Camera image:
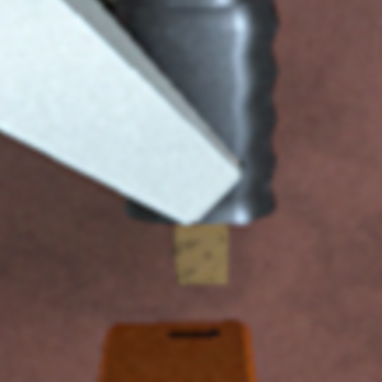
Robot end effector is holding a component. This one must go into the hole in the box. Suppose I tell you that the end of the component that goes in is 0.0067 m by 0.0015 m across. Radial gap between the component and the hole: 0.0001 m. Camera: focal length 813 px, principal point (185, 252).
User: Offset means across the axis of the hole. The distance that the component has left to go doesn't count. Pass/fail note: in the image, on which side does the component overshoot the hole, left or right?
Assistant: Right
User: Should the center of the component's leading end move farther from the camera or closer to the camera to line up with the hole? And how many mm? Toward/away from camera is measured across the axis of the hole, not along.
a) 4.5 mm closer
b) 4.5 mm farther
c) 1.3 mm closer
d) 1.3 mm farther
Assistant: c
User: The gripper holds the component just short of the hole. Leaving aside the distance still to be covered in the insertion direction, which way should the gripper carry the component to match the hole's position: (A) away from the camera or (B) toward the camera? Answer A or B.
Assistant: B
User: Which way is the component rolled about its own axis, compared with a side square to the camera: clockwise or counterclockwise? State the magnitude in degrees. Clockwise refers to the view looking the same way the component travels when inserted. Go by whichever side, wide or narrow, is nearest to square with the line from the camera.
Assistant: Hard to tell from this view: somewhere between 20° clockwise and 10° counterclockwise. I'd look again from closer, or from another side.
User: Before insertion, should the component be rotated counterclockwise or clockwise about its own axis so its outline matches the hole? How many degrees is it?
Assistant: Can't tell exactly from this view: probably between 10° clockwise and 20° counterclockwise. I'd look again from closer, or from another side.
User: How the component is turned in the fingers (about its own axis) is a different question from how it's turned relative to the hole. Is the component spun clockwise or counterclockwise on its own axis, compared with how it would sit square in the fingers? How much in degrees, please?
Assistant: Unclear from this view: probably between 22° clockwise and 8° counterclockwise. I'd look again from closer, or from another side.
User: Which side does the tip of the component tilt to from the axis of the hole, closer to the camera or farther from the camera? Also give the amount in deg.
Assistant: 0°
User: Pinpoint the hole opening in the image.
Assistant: (194, 334)
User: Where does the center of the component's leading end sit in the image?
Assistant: (202, 281)
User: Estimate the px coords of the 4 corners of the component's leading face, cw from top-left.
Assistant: (176, 279), (228, 278), (228, 284), (175, 284)
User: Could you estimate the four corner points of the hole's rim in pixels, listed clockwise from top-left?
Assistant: (167, 331), (220, 330), (221, 337), (167, 338)
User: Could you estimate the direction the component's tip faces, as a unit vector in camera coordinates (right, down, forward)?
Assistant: [0.03, 0.90, 0.44]
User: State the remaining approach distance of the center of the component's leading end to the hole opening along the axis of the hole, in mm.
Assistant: 6.9 mm
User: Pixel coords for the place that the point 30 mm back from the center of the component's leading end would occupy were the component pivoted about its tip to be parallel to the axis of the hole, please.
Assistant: (194, 39)
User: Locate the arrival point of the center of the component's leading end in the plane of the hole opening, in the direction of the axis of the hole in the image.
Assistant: (203, 328)
